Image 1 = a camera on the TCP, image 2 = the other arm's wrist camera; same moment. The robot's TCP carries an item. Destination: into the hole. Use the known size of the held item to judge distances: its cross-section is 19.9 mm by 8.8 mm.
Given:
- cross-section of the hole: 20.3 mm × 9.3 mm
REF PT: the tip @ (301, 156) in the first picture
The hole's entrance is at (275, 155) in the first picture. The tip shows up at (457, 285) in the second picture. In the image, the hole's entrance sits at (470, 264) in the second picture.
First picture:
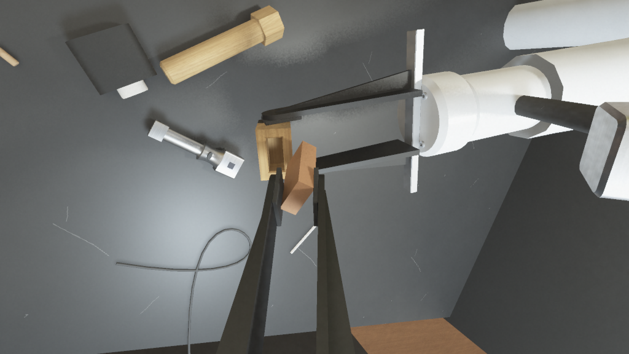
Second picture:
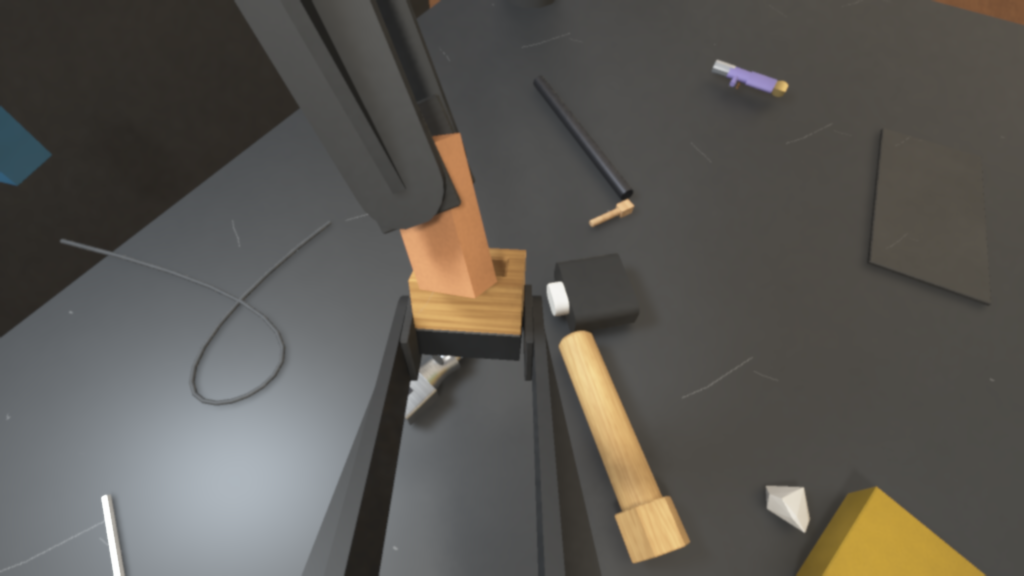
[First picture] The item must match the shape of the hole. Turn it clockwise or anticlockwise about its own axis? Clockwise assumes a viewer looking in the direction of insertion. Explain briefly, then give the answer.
Across its tip, its midline runs from (294, 153) to (307, 160)
Matched to the hole, that would run from (293, 156) to (308, 156)
So it's rolled about 31° clockwise
So: anticlockwise
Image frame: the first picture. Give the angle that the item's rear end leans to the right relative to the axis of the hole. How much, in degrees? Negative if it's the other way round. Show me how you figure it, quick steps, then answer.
Tip at (301, 156)
30 mm back along its center line: (297, 189)
If it were straight, that would be at (305, 177)
The difference has a component of 7.8 px to the left
At about 2.04 px/mm, that's 7.8 / 2.04 = 3.8 mm
Its rear end leans asin(3.8 / 30) = 7° that way, so its tip points to the right
So: -7
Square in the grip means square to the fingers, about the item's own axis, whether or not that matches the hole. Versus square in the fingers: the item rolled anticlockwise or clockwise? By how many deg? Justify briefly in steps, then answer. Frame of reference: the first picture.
Across its tip, its midline runs from (294, 153) to (307, 160)
Square in the fingers, that would run from (293, 156) to (308, 156)
So it's rolled about 31° clockwise
So: clockwise, 31 degrees
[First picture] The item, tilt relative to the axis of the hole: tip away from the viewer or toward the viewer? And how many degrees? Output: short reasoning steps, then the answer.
If it were straight, the item would be seen about 19° from end-on
It's seen about 33° from end-on
Its rear end leans 33 - 19 = 14° away from the viewer, so its tip points toward the viewer
So: toward, 14 degrees
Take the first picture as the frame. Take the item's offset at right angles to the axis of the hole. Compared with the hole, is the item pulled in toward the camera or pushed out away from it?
Pushed out
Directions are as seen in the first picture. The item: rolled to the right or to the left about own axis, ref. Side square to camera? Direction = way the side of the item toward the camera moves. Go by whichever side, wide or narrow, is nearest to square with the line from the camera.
right
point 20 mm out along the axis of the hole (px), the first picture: (274, 167)
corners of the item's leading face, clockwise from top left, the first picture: (302, 140), (316, 147), (299, 171), (286, 165)
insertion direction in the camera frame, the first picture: [-0.10, -0.39, 0.91]
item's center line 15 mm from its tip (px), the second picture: (441, 231)
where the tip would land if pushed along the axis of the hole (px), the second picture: (457, 294)
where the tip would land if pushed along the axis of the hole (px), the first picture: (300, 155)
